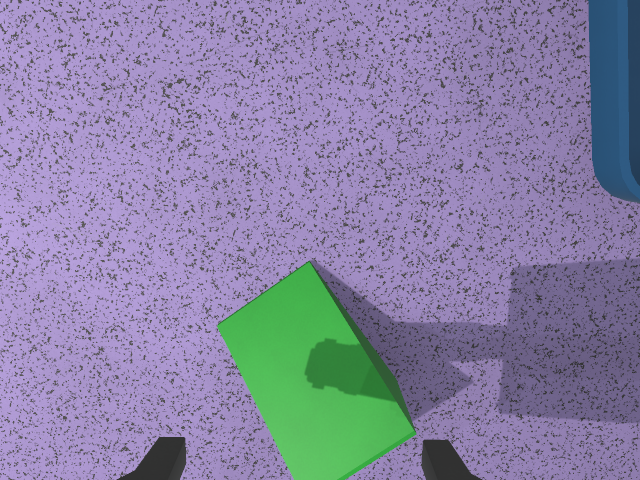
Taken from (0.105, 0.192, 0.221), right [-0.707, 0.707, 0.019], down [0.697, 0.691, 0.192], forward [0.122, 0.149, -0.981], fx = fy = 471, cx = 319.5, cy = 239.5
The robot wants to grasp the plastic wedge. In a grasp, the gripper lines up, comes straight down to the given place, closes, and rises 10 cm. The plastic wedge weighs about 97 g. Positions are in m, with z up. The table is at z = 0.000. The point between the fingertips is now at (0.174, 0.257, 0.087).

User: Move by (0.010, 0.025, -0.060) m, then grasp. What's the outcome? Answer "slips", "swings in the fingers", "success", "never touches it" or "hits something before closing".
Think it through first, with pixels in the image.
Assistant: Open fingertips: (248, 416) and (413, 417)
Their height above the table: 0.026 m
Way in: clear.
The fingers overlap it by 0.021 m from their tips.
They meet a corner or a slope.
That's too steep for friction to hold.
Answer: slips
